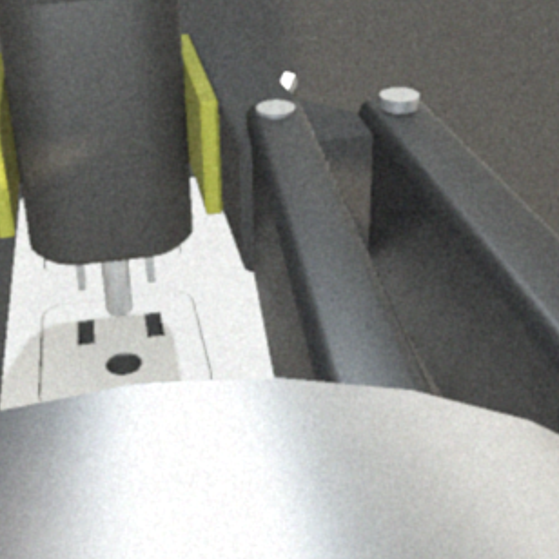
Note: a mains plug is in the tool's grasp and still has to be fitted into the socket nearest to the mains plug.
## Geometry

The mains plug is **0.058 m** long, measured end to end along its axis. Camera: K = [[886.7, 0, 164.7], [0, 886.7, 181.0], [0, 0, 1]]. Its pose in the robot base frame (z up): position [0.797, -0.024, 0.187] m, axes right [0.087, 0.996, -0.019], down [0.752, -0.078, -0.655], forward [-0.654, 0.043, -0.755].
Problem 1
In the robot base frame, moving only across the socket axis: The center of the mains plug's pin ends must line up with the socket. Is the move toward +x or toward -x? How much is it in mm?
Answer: +x, 3.6 mm
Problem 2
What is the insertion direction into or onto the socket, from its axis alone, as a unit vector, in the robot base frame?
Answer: [0.41, 0.01, -0.91]
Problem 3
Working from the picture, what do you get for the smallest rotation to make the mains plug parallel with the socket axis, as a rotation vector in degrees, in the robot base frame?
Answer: [0, 2, 0]
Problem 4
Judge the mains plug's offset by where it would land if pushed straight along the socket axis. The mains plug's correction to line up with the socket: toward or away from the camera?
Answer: Toward
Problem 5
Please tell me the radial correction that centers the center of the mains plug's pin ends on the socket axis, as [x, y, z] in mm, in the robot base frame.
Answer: [3.6, -0.1, 1.6]
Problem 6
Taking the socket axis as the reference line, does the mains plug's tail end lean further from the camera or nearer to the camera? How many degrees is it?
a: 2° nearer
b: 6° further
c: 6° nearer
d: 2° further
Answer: d
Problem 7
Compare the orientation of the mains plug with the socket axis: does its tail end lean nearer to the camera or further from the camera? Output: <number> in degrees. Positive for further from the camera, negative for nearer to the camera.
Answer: +2
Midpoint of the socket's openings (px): [121, 344]
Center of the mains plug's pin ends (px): [117, 293]
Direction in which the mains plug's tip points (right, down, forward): [0.07, 0.92, 0.39]
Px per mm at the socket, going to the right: 5.6
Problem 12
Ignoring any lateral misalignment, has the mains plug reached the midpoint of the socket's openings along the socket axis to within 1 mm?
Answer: No
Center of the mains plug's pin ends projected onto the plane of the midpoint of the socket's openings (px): [121, 331]
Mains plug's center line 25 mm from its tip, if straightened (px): [104, 167]
